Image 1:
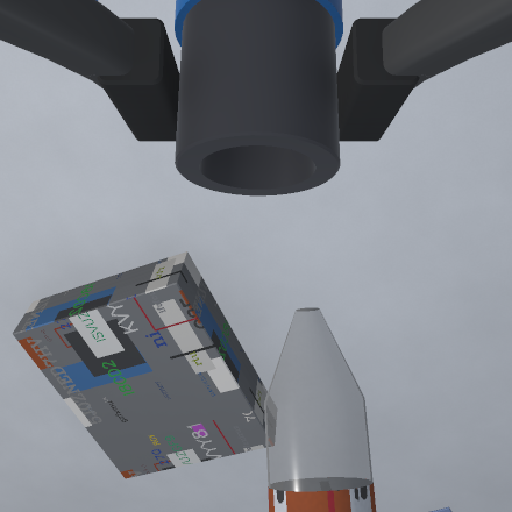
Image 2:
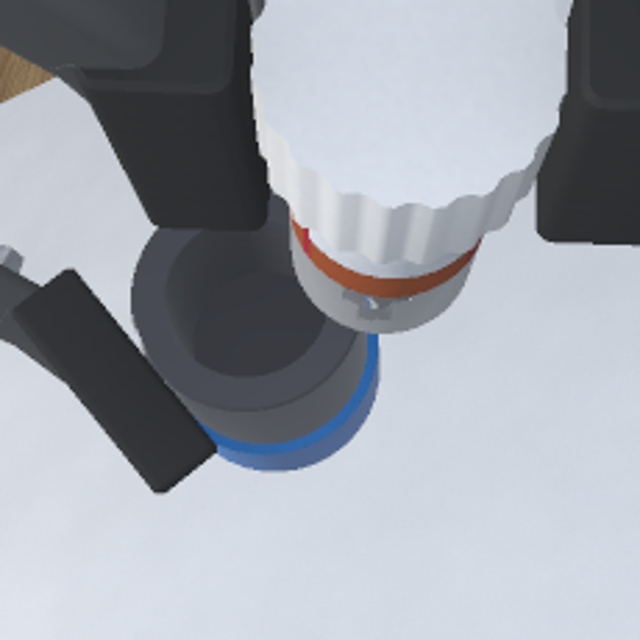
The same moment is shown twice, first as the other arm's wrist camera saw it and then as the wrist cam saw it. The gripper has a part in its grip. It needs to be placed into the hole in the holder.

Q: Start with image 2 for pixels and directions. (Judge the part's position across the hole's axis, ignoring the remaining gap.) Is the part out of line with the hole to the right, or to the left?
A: right
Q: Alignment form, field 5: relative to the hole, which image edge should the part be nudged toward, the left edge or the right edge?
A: Left edge
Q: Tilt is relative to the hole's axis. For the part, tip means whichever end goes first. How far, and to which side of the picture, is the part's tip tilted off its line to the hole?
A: 3.1° to the left
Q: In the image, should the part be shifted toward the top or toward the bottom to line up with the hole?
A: Toward the top
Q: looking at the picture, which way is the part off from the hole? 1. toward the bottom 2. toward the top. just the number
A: 1
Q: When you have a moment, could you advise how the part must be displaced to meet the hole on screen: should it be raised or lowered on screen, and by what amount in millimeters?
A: Raised, 5 mm
